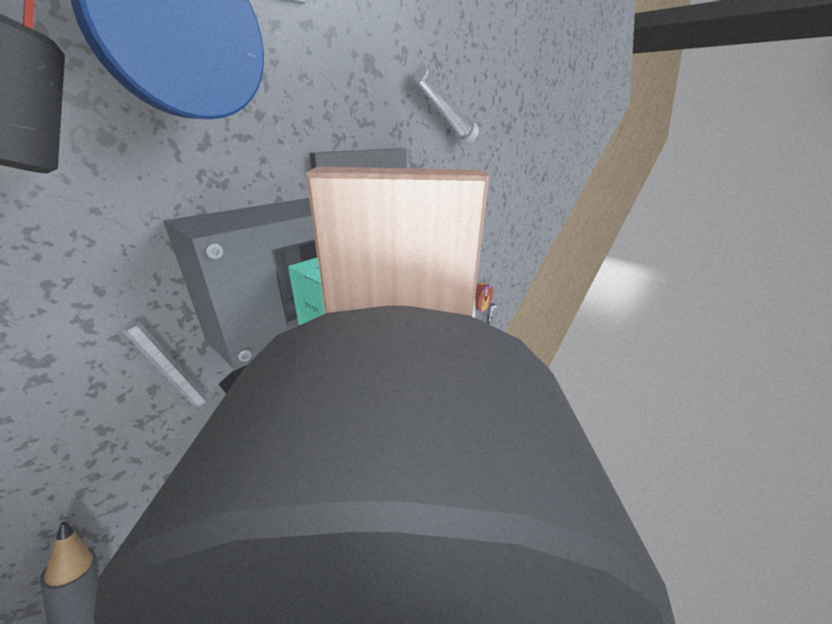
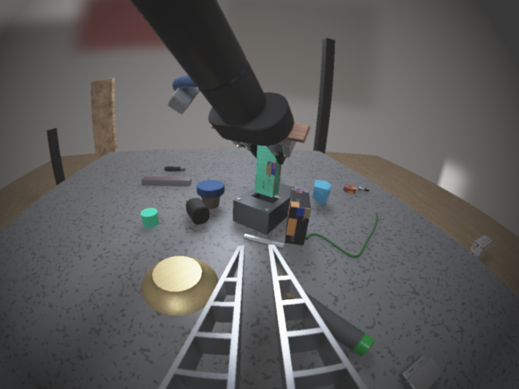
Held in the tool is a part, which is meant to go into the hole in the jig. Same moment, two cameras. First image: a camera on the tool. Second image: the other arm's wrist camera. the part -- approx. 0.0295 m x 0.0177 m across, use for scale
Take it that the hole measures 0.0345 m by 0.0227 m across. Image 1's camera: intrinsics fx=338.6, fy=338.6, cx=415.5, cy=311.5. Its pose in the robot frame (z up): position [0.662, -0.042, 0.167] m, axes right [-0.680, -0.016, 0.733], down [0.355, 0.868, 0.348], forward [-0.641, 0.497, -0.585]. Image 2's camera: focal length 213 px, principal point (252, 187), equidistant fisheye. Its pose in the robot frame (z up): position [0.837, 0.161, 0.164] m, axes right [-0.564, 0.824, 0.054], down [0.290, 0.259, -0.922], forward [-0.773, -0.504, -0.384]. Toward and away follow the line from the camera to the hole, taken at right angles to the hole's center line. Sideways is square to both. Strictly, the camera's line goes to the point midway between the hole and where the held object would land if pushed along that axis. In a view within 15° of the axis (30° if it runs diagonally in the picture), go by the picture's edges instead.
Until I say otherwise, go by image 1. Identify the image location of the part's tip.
(311, 291)
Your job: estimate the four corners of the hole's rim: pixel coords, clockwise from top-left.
(275, 253), (322, 241), (330, 306), (289, 323)
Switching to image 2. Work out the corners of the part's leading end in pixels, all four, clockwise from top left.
(254, 191), (261, 188), (278, 193), (272, 197)
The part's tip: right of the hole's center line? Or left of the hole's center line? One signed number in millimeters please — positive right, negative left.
0.4
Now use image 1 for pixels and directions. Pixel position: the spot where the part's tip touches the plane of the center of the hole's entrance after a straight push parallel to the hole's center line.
(303, 286)
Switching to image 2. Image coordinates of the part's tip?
(266, 192)
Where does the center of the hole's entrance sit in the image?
(265, 196)
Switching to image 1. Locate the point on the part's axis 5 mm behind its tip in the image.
(317, 295)
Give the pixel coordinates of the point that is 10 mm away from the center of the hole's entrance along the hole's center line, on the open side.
(318, 289)
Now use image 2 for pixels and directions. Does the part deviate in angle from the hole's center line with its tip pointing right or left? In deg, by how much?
0 degrees
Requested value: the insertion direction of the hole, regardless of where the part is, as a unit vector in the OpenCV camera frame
[-0.05, 0.92, 0.38]
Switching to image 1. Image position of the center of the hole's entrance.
(306, 282)
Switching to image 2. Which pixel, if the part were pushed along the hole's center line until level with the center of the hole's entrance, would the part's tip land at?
(266, 197)
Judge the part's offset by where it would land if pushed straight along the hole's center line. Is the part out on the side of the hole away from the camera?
No
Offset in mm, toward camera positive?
2.3 mm
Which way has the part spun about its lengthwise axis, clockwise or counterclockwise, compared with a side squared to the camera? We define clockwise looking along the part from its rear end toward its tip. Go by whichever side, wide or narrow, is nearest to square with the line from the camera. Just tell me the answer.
clockwise
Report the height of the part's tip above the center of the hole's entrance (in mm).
7.1 mm
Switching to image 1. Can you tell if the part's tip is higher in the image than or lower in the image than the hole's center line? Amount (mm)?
lower, 2.3 mm
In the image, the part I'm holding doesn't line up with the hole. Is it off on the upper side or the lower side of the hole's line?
lower
